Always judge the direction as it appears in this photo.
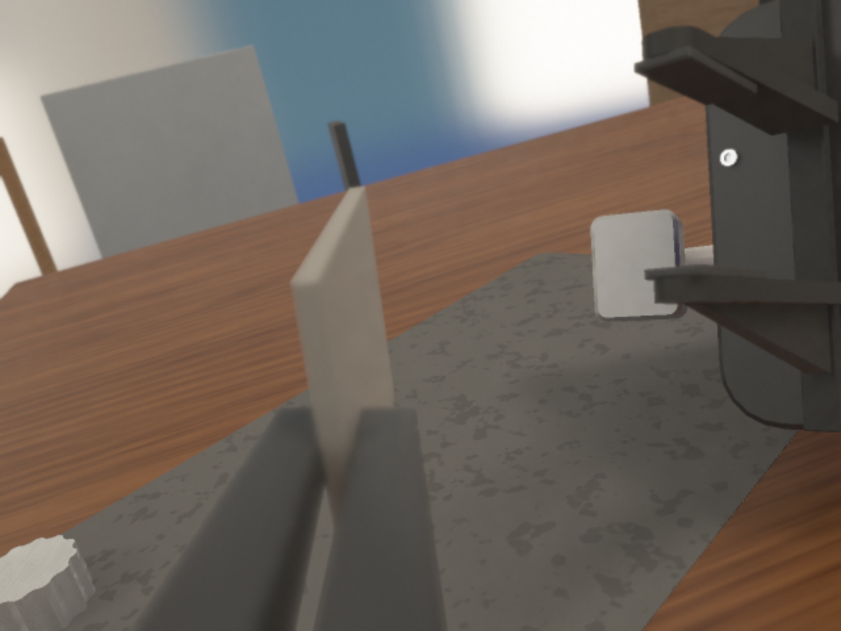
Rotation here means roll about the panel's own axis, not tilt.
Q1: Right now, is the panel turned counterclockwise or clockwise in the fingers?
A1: Counterclockwise
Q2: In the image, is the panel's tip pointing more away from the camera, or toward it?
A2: Away
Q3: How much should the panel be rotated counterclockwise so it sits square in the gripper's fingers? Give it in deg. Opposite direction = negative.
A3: -6.8
